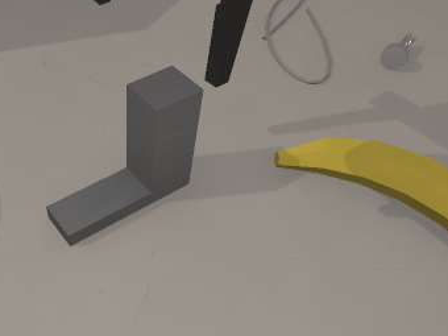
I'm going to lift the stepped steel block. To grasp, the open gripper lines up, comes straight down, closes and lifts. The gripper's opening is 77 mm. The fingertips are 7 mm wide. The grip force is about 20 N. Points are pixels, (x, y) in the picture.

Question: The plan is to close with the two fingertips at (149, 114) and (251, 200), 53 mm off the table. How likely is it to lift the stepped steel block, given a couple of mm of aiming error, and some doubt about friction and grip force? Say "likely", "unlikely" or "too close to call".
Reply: unlikely
